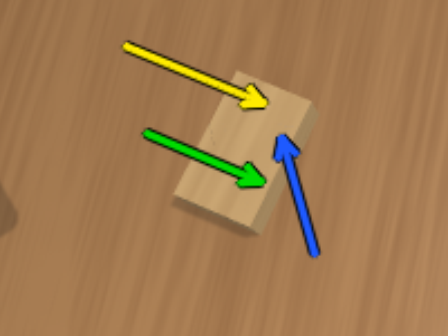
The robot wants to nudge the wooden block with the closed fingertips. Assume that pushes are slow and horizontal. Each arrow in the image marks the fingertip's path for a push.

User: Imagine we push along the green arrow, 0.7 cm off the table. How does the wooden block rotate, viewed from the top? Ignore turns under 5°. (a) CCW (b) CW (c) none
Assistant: a

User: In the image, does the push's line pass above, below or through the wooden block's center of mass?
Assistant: Below it
